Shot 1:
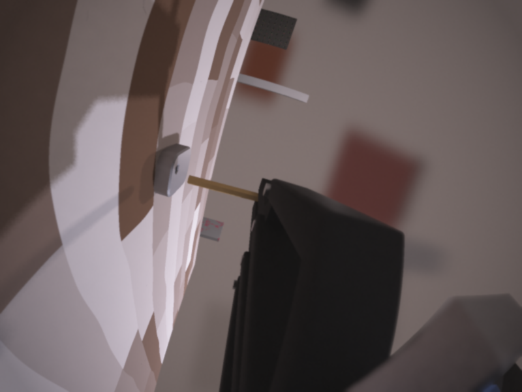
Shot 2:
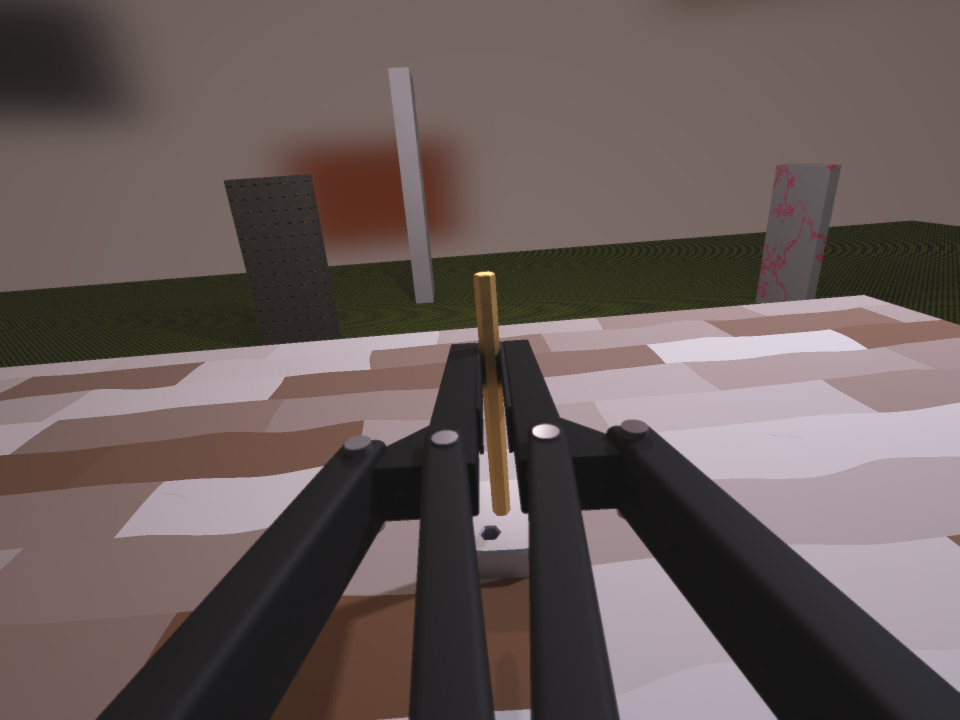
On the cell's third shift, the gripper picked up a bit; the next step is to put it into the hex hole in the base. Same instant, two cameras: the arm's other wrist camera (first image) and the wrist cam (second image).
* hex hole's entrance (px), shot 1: (177, 169)
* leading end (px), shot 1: (188, 179)
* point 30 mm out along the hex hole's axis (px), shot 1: (224, 182)
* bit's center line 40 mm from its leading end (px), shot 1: (253, 196)
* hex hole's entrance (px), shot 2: (489, 532)
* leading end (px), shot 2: (501, 511)
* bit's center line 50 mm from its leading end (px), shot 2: (490, 360)
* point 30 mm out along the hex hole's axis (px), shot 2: (483, 451)
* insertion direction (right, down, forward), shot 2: [0.07, 0.92, 0.38]
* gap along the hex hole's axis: 0.008 m
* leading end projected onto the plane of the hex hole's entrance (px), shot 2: (502, 532)
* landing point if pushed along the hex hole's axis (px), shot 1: (175, 175)

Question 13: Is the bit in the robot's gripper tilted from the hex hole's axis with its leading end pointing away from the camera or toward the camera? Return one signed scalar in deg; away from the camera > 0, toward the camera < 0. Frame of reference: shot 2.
-1.4

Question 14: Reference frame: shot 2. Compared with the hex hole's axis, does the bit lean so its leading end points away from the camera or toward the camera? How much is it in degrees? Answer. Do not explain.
toward, 1.4°

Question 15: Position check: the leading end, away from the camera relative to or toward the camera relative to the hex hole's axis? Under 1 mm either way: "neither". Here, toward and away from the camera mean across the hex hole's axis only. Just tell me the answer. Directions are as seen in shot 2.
neither
